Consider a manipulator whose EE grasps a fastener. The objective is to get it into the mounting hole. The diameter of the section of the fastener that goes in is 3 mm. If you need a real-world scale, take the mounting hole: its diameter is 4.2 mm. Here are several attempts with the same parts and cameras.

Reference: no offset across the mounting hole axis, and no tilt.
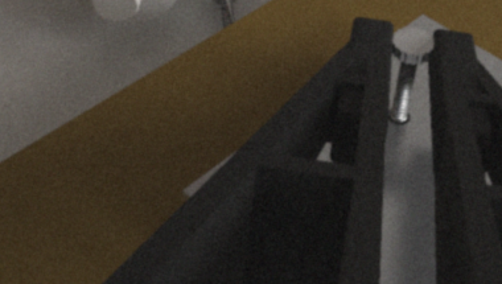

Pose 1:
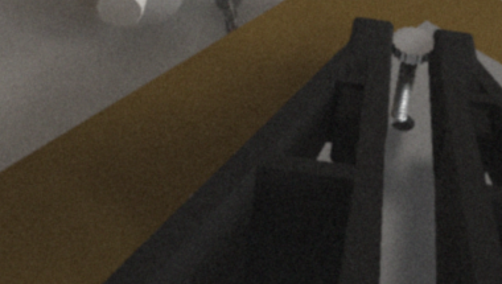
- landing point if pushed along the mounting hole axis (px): (397, 121)
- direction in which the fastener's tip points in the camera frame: [-0.15, 0.79, 0.60]

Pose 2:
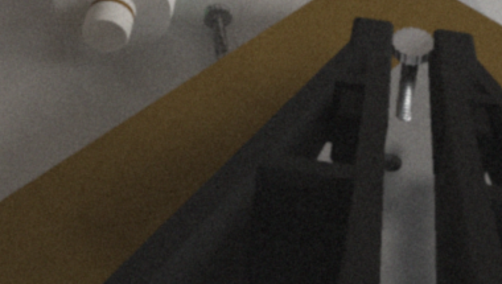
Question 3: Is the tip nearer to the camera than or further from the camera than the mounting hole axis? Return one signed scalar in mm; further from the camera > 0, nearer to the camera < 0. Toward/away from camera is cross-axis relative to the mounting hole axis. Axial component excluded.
+7.2
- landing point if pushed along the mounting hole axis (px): (399, 133)
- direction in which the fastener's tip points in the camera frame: [-0.10, 0.78, 0.61]

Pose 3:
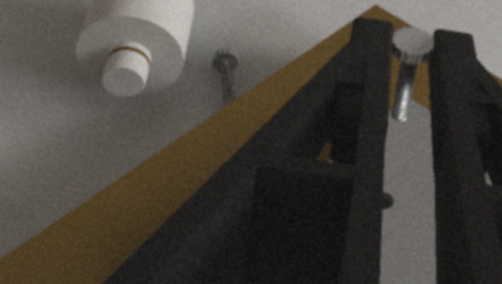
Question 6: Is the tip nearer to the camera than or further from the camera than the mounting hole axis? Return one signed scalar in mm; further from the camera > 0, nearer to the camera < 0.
-1.6
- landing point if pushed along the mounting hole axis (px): (380, 206)
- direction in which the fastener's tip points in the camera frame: [-0.15, 0.79, 0.59]

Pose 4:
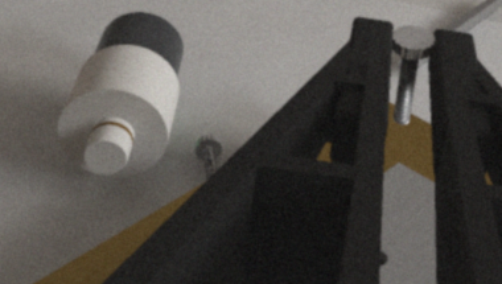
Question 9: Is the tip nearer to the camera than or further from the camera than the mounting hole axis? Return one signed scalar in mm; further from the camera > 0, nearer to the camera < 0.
+3.0
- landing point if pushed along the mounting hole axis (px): (378, 246)
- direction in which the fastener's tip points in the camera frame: [-0.12, 0.85, 0.51]

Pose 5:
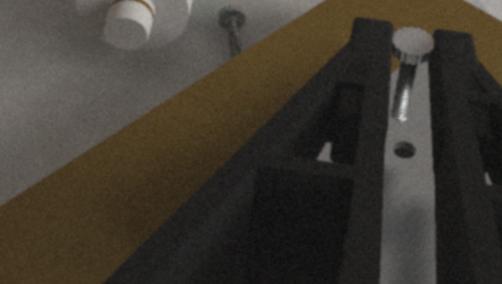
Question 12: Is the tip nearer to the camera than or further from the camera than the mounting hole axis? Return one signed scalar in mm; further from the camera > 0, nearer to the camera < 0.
+0.4
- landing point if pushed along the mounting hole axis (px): (392, 145)
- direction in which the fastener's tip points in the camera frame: [-0.15, 0.79, 0.60]
